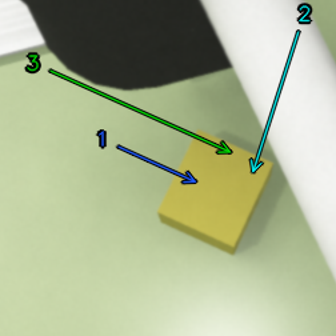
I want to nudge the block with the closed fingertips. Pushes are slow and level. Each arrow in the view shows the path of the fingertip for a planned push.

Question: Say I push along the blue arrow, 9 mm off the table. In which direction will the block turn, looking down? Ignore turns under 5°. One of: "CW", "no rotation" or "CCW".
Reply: no rotation
